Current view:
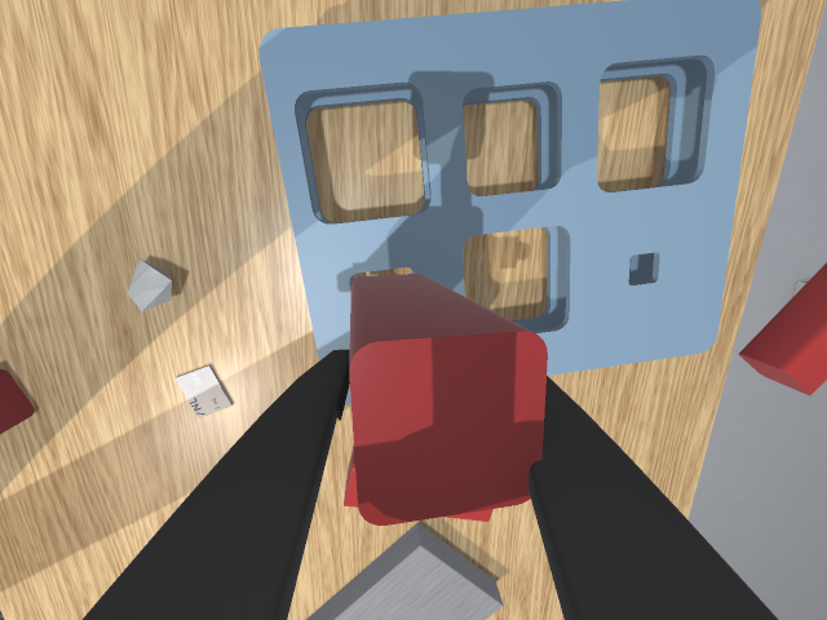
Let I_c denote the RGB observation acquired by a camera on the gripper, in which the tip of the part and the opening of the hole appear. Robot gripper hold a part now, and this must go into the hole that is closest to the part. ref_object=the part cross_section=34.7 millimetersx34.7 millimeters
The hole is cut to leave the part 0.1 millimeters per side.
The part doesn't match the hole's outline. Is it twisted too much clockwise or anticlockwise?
clockwise

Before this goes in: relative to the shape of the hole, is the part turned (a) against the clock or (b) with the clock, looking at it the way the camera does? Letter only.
b

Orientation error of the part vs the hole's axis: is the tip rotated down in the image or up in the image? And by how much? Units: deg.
down, 4°

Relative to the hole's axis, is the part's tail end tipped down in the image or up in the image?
up

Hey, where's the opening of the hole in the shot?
(385, 302)

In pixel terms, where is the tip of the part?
(391, 313)

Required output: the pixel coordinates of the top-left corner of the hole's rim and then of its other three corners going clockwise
(347, 274), (414, 266), (421, 328), (358, 337)

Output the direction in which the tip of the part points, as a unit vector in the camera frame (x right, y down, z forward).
[-0.17, -0.20, 0.97]

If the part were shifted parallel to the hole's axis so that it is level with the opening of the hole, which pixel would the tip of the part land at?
(389, 297)

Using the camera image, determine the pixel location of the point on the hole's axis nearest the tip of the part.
(386, 318)
